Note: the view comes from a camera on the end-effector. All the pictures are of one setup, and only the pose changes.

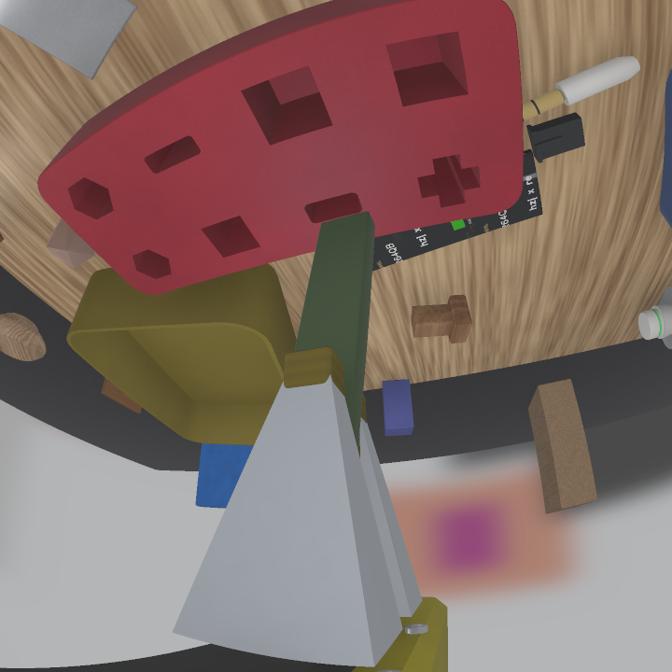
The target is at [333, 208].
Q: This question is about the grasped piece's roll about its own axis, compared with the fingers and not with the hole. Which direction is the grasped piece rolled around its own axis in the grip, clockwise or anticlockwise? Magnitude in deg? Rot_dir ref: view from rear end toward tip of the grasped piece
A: 6° anticlockwise
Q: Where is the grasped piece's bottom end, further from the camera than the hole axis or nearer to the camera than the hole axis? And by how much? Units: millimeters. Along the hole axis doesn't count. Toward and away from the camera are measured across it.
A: 1 mm nearer
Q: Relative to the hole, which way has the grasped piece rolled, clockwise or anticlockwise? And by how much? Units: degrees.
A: 6° anticlockwise
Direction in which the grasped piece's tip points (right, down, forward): [0.12, -0.81, 0.57]
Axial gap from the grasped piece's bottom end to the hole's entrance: 10 mm

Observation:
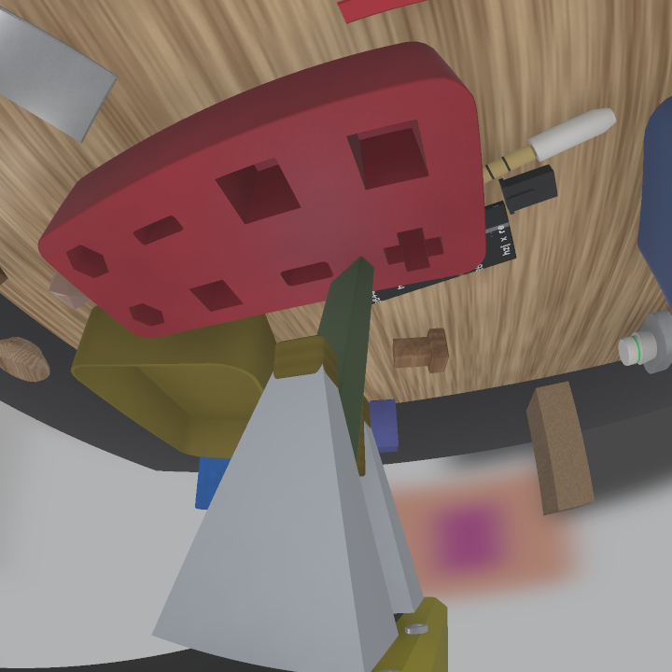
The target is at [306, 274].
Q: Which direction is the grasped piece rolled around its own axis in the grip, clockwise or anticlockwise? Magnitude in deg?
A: 31° anticlockwise
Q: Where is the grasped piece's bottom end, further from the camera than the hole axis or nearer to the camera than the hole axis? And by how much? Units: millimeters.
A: 4 mm nearer
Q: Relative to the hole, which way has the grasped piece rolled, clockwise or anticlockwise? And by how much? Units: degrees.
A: 31° anticlockwise
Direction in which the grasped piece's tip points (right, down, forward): [0.13, -0.59, 0.80]
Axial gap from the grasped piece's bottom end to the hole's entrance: 5 mm

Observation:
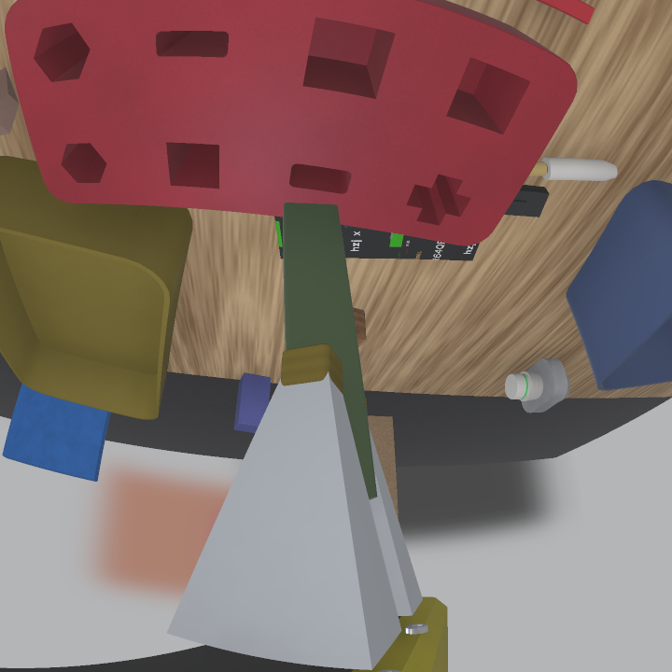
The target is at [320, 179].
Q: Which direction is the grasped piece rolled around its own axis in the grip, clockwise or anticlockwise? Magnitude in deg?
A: 27° clockwise
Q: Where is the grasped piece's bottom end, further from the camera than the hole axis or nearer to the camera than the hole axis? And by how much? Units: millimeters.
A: 7 mm further
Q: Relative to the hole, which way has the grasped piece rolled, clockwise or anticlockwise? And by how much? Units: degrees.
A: 3° anticlockwise
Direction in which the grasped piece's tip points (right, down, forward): [-0.08, -0.85, 0.51]
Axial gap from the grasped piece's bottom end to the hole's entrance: 8 mm

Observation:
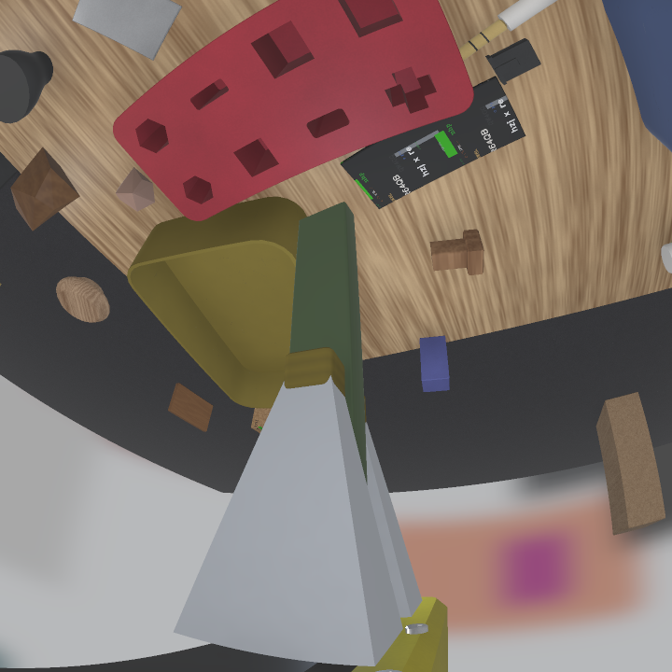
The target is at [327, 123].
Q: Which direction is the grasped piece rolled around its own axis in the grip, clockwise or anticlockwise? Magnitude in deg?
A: 10° anticlockwise
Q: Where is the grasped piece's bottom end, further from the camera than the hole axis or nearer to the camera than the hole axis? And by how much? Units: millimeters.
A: 3 mm further
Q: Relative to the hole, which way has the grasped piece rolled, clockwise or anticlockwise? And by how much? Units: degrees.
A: 0°
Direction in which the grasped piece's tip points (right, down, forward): [0.00, -0.84, 0.54]
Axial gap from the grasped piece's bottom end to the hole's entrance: 67 mm

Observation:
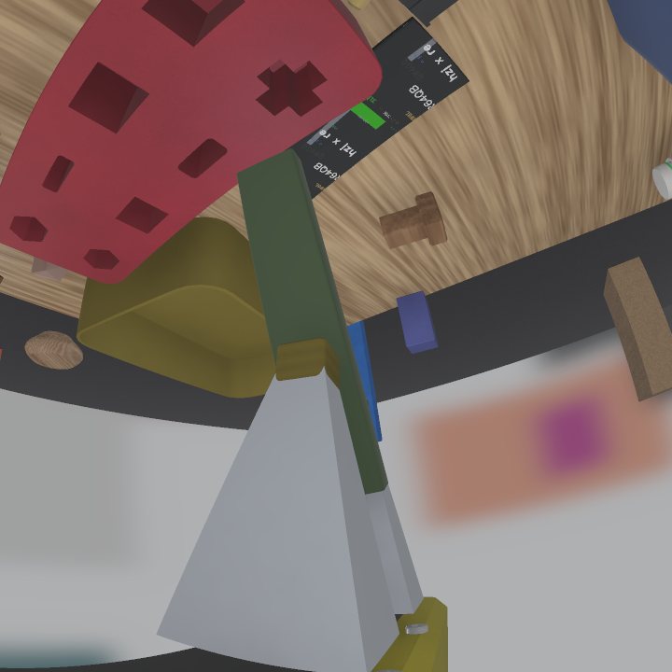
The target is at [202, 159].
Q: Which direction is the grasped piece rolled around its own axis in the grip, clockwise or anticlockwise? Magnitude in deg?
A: 3° anticlockwise
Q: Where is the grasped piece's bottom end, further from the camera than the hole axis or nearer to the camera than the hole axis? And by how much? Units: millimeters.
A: 21 mm nearer
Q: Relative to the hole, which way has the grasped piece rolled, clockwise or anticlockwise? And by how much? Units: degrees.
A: 15° clockwise
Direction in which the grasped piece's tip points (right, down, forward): [-0.25, -0.95, 0.21]
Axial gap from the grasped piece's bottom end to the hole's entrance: 26 mm

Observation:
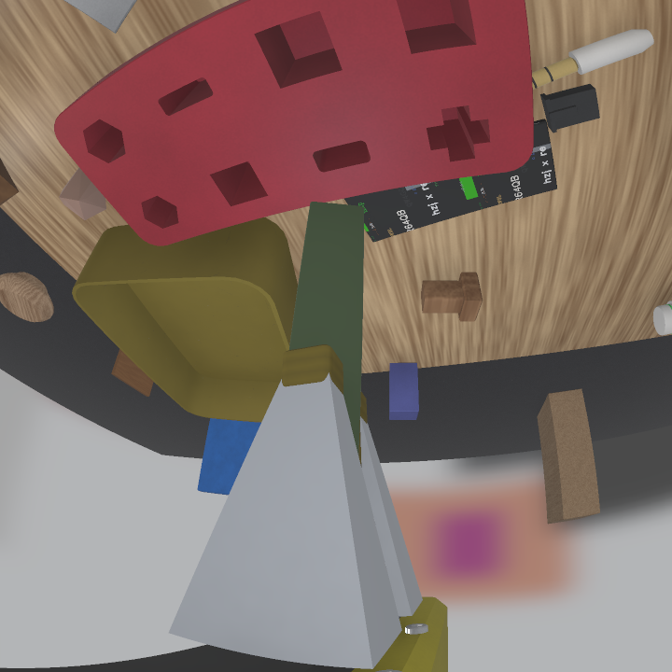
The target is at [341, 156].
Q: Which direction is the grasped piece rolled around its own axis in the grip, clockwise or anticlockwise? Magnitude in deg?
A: 23° clockwise
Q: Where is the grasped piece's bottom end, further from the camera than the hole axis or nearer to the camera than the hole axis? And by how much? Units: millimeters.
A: 6 mm further
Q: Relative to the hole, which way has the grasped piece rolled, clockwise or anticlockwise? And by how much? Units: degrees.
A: 23° clockwise
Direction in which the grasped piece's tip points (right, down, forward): [0.06, -0.85, 0.52]
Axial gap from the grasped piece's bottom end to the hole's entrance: 22 mm

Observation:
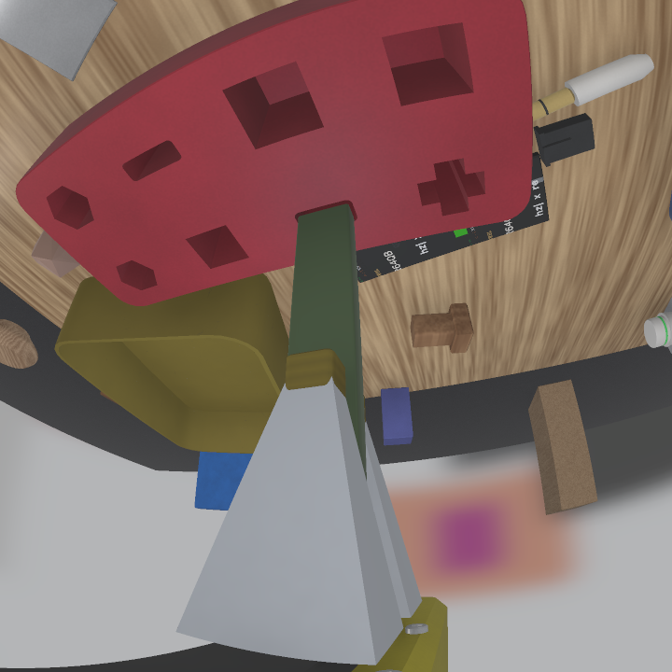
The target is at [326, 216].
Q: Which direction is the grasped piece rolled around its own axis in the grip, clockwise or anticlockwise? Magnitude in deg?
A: 0°
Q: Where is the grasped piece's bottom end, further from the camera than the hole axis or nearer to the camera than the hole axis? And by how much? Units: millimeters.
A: 0 mm
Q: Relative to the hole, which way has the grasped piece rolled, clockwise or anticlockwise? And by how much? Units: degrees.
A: 0°
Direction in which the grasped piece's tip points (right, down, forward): [0.00, -0.84, 0.54]
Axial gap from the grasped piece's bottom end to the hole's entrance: 0 mm

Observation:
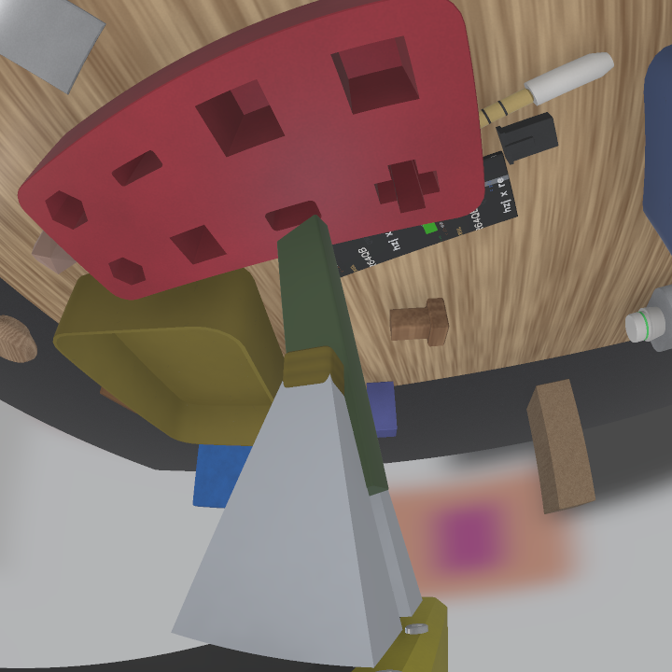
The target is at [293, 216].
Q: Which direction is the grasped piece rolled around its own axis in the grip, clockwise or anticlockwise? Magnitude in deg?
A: 17° anticlockwise
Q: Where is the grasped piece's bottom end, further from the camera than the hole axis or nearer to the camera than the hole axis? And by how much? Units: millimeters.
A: 2 mm nearer
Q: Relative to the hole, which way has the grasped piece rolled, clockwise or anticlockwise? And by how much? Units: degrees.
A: 17° anticlockwise
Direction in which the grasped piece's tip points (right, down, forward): [-0.15, -0.77, 0.62]
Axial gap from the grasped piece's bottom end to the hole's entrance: 11 mm
